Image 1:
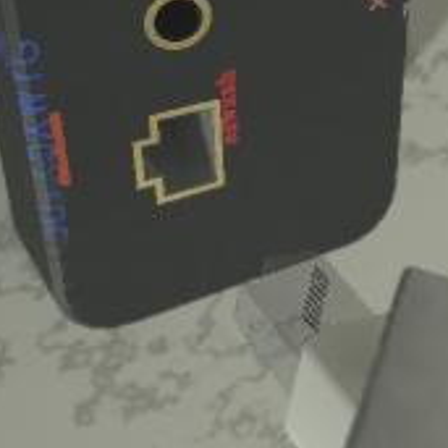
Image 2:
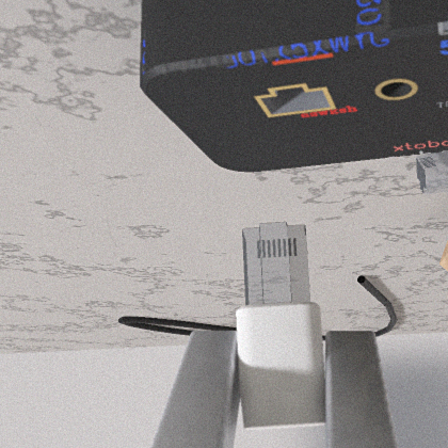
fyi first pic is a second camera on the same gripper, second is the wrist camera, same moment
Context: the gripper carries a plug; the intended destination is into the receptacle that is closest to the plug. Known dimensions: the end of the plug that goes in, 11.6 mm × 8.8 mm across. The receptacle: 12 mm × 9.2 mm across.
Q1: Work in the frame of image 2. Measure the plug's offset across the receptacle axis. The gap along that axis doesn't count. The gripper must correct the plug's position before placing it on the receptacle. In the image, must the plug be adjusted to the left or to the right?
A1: To the right
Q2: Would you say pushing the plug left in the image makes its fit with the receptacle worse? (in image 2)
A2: Yes
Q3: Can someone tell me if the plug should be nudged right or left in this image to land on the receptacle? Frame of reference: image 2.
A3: It should be nudged right.
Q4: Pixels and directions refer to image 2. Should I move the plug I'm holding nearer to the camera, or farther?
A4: I should move it nearer.
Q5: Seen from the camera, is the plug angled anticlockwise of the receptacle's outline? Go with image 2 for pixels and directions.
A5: No
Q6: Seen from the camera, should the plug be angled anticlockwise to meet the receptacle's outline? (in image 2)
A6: Yes
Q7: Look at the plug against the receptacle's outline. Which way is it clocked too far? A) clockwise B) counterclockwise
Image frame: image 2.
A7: A
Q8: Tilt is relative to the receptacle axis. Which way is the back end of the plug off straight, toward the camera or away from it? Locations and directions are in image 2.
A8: Toward the camera, by 2°.
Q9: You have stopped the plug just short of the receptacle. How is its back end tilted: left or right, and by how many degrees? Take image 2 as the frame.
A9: Right, 3°
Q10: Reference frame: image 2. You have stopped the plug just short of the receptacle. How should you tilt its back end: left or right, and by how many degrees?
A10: Left, 3°
